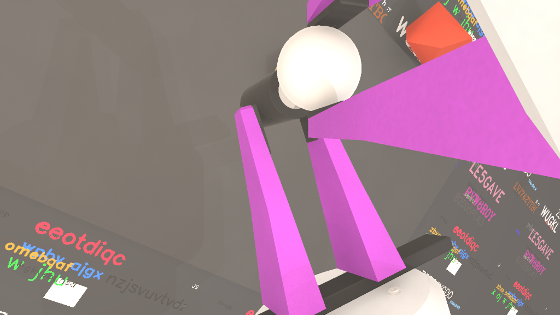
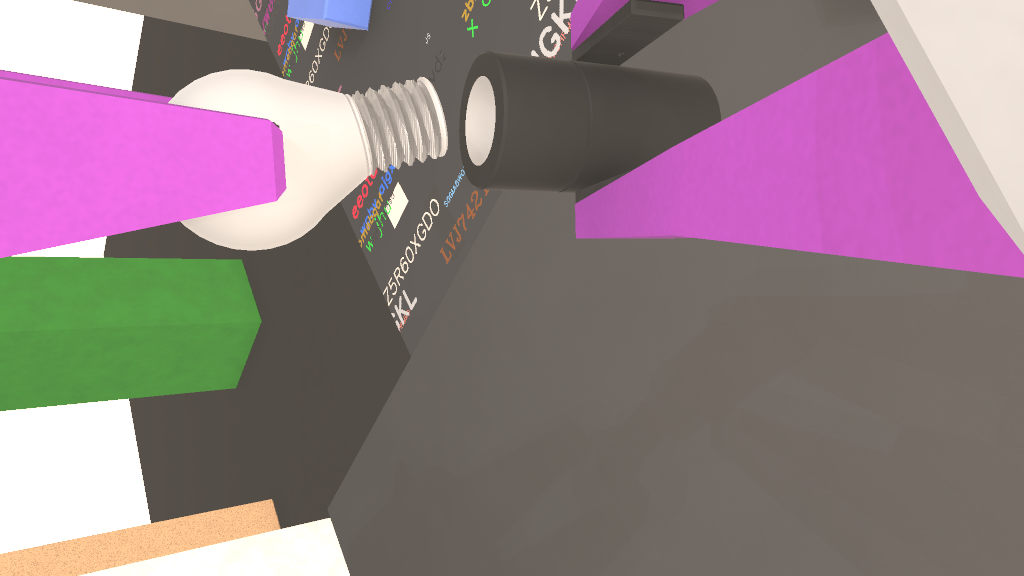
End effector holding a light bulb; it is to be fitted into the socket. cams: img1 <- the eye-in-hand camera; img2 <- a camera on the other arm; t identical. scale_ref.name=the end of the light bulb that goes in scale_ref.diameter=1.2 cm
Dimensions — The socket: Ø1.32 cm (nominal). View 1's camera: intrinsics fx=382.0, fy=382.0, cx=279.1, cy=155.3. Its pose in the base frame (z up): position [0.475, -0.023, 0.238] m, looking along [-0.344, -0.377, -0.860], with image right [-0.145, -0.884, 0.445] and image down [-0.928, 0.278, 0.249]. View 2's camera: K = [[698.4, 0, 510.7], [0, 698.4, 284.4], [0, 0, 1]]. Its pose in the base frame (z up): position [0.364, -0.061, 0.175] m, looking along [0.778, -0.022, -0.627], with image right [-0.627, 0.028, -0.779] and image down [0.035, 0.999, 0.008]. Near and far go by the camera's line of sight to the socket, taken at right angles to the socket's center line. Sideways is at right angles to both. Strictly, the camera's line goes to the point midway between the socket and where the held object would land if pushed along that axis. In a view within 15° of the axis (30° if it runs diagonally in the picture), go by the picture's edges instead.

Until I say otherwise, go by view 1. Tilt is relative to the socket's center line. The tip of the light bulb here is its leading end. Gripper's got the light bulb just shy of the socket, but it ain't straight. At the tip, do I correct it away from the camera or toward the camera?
Toward
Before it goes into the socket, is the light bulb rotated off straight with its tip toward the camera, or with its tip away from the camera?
It's rotated with its tip away from the camera.
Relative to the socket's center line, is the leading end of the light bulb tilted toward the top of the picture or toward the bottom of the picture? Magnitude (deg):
7 deg down
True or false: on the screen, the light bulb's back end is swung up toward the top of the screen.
True
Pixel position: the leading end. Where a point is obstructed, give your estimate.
[303, 88]
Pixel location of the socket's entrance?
[294, 91]
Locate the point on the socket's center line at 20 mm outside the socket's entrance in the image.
[321, 80]
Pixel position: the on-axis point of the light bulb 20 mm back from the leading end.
[314, 75]
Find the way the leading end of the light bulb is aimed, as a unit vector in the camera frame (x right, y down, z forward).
[-0.10, 0.03, 0.99]
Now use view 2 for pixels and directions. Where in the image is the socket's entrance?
[479, 121]
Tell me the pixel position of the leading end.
[434, 116]
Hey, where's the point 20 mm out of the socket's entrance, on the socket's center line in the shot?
[344, 111]
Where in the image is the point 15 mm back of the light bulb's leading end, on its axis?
[333, 141]
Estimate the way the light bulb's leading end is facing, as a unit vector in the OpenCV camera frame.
[0.91, -0.30, 0.29]
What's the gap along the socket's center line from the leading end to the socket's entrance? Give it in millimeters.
7 mm
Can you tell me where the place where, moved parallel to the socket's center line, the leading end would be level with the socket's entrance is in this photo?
[480, 120]
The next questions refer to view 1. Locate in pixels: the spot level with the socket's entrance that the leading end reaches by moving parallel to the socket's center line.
[295, 92]
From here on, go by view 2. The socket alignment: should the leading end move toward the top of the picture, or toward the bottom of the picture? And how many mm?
0 mm
